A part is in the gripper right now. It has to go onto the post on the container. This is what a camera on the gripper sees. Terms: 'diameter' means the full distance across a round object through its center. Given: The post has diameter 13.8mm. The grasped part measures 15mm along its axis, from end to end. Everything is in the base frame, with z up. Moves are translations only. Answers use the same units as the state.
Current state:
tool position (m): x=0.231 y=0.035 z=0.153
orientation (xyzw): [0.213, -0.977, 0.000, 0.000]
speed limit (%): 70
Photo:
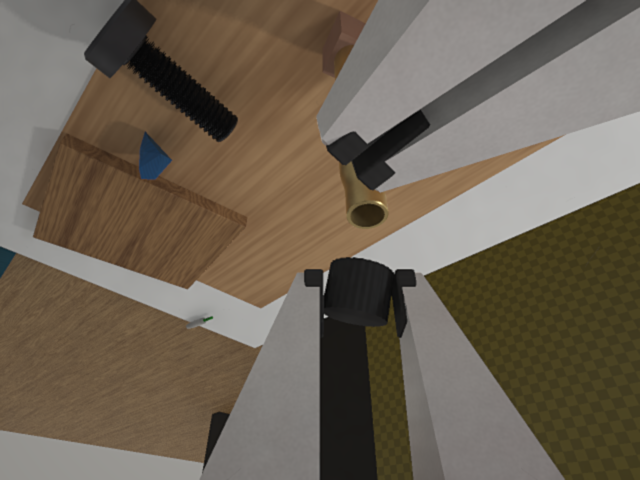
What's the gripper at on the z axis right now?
0.153
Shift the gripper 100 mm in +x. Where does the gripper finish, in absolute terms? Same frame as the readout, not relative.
x=0.331 y=0.035 z=0.153
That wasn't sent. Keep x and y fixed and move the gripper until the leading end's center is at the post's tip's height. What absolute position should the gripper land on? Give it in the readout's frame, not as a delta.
x=0.231 y=0.035 z=0.134
